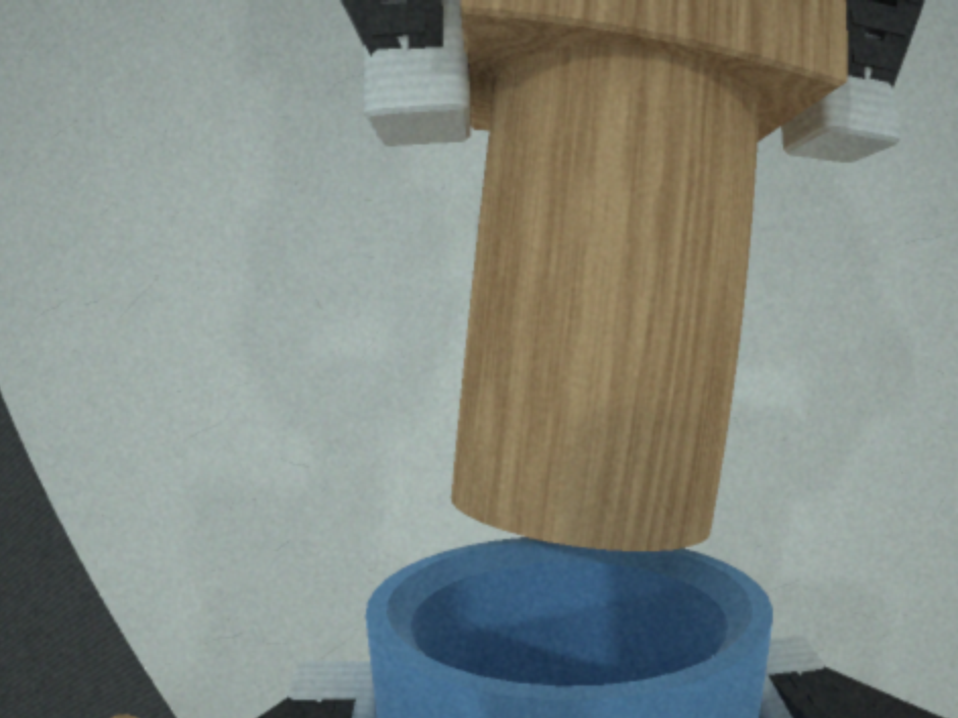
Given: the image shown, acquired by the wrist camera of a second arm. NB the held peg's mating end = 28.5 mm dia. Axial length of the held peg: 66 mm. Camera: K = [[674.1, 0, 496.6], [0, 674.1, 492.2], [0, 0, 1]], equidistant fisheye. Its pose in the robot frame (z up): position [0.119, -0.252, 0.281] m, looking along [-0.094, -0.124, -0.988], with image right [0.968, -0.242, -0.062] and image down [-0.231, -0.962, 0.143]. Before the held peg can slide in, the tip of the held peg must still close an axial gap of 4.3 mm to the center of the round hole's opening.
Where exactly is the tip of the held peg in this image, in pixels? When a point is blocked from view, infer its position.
(581, 509)

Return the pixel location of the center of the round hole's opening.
(569, 595)

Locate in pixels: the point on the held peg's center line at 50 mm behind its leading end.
(629, 63)

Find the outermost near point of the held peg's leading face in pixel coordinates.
(583, 547)

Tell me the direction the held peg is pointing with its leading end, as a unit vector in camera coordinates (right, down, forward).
[-0.10, 0.97, 0.22]

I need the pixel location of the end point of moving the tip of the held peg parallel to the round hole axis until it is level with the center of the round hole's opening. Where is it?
(581, 547)

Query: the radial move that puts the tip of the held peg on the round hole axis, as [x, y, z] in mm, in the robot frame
[-2.1, -0.9, 13.6]

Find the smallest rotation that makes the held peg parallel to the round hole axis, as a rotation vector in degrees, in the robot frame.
[1, -1, 8]

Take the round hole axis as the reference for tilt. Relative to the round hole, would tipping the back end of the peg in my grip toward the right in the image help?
No

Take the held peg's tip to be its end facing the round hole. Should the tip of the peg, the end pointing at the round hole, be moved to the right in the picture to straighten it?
Yes

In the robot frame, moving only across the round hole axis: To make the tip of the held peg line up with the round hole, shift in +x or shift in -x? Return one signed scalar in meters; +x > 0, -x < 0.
-0.002

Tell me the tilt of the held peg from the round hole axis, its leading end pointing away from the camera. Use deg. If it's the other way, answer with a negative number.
-2

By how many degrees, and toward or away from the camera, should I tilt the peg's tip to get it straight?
2 degrees, away from the camera.

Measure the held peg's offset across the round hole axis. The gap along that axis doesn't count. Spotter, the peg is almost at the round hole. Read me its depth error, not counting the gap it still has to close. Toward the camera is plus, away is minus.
-14 mm

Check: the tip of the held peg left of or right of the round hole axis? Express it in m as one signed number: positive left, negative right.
-0.001

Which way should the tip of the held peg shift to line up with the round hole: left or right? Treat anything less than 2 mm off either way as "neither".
neither
